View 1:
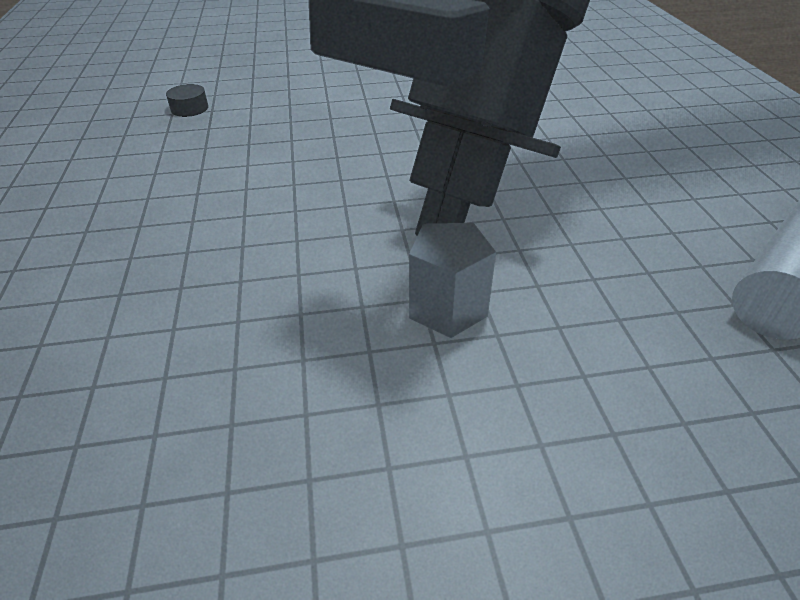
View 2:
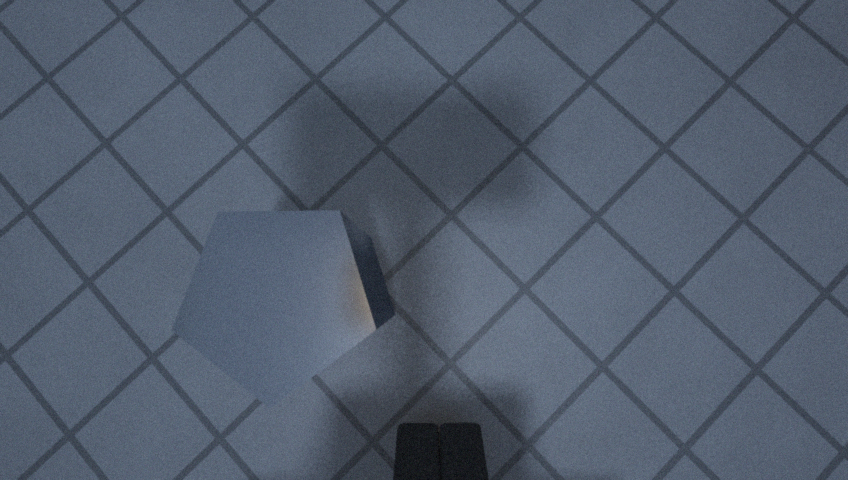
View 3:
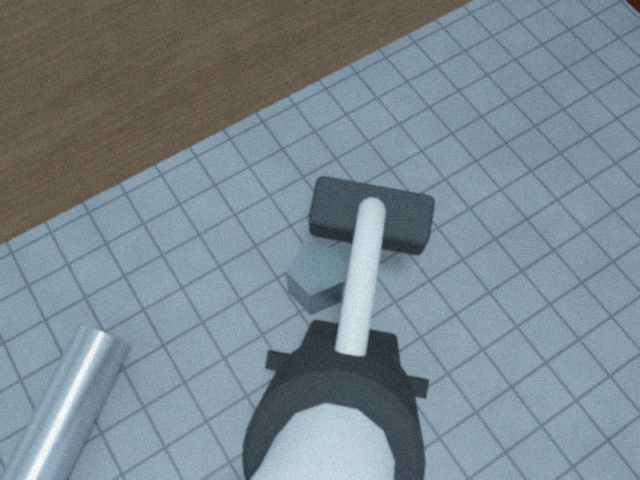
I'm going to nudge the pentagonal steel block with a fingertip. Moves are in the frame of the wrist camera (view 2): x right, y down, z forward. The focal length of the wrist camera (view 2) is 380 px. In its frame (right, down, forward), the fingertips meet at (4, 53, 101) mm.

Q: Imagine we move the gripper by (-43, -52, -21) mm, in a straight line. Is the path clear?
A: No

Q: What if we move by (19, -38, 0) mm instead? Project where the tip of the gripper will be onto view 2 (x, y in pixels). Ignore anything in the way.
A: (511, 294)
